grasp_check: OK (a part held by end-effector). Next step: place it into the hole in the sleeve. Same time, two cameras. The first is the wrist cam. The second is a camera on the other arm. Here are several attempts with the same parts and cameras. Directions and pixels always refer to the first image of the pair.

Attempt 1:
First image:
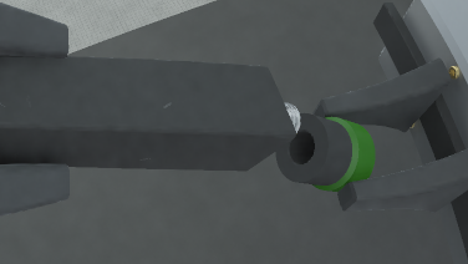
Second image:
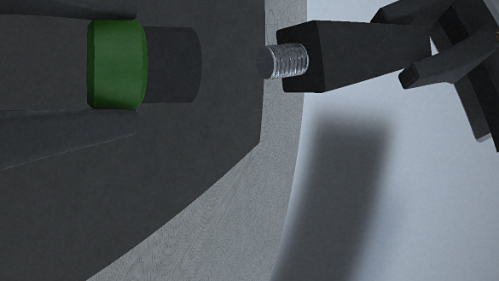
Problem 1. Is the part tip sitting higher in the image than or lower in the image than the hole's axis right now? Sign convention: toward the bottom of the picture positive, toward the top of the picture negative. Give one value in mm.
-6.7

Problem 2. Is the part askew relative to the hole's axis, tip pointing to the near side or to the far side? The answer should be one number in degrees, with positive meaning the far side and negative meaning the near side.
3
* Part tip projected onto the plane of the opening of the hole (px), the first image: (326, 131)
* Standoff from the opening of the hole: 19.2 mm

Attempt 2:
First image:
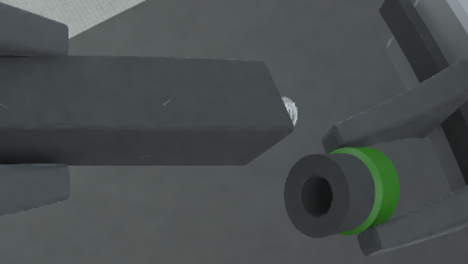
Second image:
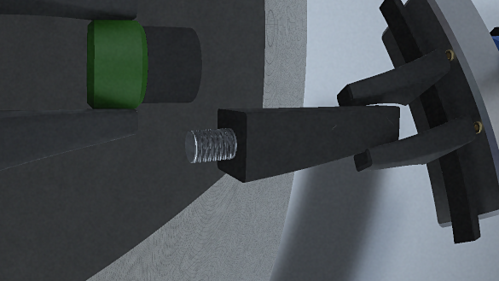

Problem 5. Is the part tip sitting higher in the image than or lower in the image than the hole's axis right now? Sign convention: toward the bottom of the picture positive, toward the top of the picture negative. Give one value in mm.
-21.9

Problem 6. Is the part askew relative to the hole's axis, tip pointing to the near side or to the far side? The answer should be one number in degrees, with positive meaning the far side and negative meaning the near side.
0
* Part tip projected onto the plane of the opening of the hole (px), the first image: (285, 114)
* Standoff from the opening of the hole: 0.3 mm

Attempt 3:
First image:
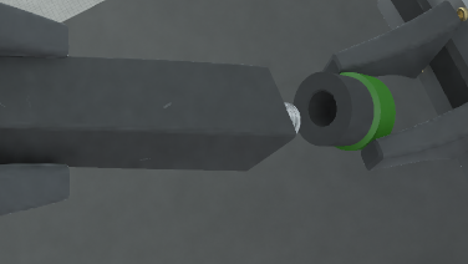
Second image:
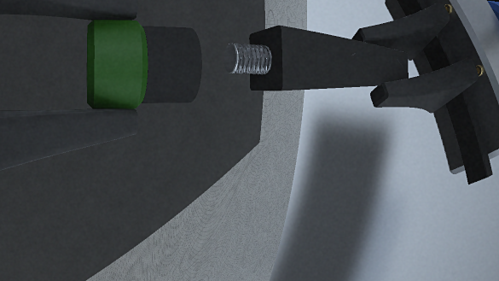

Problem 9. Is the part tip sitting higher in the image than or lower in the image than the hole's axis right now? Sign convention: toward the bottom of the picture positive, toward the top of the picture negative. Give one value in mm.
4.0

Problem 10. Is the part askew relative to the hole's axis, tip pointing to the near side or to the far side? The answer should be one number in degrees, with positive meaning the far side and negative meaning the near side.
-1
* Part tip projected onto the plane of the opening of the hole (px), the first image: (317, 122)
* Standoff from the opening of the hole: 15.0 mm
